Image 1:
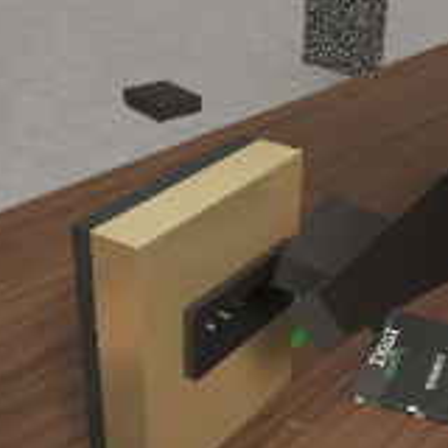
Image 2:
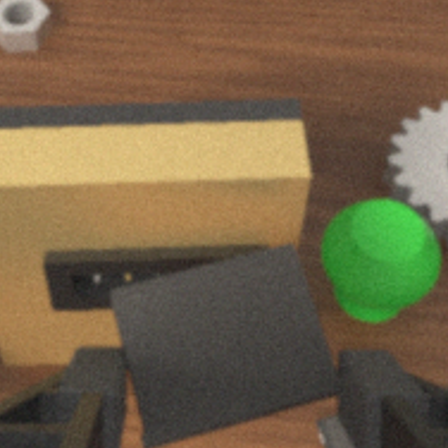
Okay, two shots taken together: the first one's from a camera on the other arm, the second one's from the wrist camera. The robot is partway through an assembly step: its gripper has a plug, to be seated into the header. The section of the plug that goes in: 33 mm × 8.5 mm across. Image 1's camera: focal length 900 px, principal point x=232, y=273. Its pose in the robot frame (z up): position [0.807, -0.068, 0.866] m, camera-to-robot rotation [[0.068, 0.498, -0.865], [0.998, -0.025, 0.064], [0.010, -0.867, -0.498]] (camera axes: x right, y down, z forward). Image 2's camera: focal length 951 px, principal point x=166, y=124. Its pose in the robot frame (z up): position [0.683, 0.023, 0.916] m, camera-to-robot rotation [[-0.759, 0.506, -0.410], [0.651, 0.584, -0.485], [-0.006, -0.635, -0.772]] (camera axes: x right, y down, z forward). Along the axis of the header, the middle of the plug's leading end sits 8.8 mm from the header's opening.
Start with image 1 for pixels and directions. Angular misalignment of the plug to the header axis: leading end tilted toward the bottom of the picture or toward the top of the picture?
up

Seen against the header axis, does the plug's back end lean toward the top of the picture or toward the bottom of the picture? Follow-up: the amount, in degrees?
down, 5°

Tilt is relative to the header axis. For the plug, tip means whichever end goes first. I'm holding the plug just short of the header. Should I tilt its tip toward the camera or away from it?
Away from the camera.

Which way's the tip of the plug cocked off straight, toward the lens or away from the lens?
Toward

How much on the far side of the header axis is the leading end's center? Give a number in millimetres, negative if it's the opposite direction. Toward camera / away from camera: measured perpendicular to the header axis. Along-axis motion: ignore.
-4

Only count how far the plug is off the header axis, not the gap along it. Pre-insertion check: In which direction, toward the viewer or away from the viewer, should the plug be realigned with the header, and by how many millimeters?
Away from the viewer, 4 mm
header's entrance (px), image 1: x=247, y=307
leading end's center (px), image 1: x=299, y=235
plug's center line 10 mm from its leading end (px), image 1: x=338, y=252
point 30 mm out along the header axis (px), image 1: x=358, y=349
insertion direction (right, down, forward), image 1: [-0.82, -0.29, 0.49]
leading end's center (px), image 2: x=200, y=272
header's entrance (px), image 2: x=157, y=284
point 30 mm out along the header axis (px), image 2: x=162, y=433
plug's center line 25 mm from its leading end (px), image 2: x=242, y=414
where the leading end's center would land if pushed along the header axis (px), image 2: x=198, y=230
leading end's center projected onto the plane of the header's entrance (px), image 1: x=267, y=225

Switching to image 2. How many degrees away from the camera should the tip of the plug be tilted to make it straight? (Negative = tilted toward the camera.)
15°

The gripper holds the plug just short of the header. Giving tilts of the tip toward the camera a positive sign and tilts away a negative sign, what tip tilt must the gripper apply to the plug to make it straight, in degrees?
-15°
